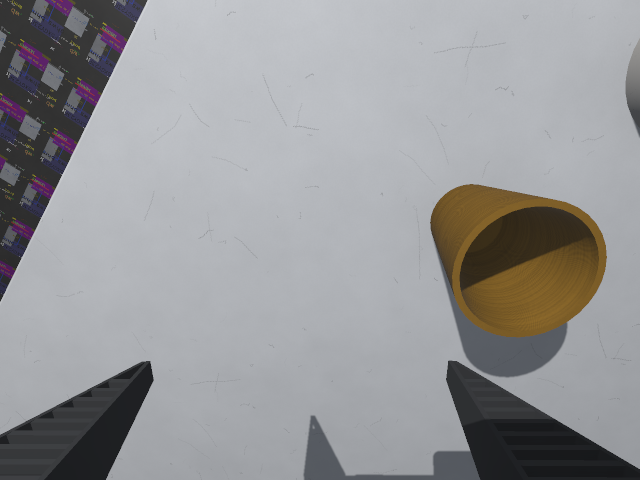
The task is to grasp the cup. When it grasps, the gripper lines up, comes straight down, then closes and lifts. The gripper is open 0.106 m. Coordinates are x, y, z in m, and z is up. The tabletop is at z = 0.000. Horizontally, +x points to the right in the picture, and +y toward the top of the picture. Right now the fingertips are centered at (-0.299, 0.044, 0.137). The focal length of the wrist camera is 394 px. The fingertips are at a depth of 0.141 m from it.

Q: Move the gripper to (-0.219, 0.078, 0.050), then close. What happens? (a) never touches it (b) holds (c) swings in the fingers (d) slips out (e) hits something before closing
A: e

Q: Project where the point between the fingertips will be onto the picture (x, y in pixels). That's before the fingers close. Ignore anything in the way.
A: (457, 214)

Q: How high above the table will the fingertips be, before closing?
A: 0.050 m
